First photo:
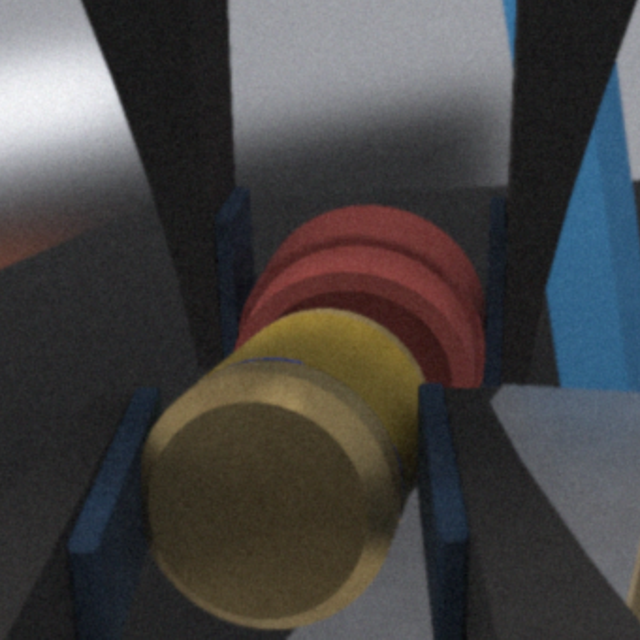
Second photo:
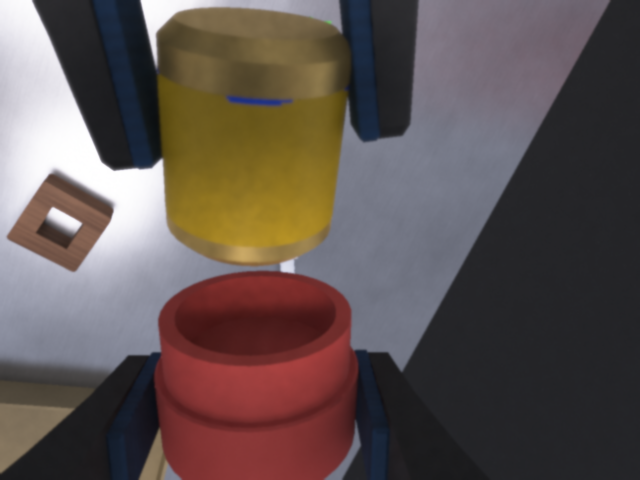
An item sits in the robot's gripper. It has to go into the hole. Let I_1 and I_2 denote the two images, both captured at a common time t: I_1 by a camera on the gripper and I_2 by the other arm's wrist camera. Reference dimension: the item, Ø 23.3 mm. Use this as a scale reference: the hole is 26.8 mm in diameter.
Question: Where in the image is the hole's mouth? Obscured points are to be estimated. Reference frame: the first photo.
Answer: [351, 385]
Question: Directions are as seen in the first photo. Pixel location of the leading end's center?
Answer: [332, 405]
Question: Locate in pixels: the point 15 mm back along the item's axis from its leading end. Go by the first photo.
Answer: [297, 454]
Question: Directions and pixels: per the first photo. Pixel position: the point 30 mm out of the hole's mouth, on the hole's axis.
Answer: [312, 523]
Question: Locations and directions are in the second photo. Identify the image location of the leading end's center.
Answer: [249, 228]
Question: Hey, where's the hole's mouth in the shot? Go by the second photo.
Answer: [256, 310]
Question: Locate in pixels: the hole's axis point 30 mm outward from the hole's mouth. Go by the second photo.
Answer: [251, 131]
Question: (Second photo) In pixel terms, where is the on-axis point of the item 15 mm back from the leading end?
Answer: [253, 130]
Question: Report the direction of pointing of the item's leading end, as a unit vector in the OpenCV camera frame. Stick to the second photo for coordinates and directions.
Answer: [-0.10, 0.85, 0.52]
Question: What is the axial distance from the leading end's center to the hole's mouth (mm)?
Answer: 17
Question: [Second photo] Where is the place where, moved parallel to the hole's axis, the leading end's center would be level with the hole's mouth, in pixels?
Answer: [253, 330]
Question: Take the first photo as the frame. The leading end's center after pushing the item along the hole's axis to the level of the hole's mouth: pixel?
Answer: [351, 342]
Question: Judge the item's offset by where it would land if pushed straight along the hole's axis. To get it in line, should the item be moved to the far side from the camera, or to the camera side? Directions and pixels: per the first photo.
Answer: To the far side from the camera, 6 mm.
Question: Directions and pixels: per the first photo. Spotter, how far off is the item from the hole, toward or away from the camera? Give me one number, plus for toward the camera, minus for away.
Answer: +6 mm
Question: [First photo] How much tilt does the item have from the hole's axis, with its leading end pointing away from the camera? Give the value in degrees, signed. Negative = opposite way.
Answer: 9
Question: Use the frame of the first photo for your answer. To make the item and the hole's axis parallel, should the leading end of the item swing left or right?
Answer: left
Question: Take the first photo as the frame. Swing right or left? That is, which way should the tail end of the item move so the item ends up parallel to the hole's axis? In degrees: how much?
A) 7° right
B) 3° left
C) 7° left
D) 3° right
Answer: A
